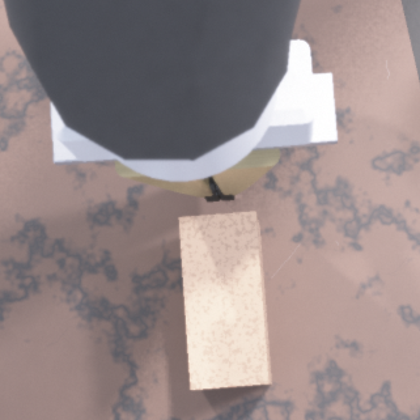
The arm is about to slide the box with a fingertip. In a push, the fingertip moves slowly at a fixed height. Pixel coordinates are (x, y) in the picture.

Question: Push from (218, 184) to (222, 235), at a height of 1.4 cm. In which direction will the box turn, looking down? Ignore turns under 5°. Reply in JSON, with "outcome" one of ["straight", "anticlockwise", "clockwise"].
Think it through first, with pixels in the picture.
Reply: In the picture, it goes mostly down.
The center of mass is at (227, 304).
The push's line passes through the center of mass.
Pushing down, through the center of mass, slides it with almost no turn.
Answer: {"outcome": "straight"}
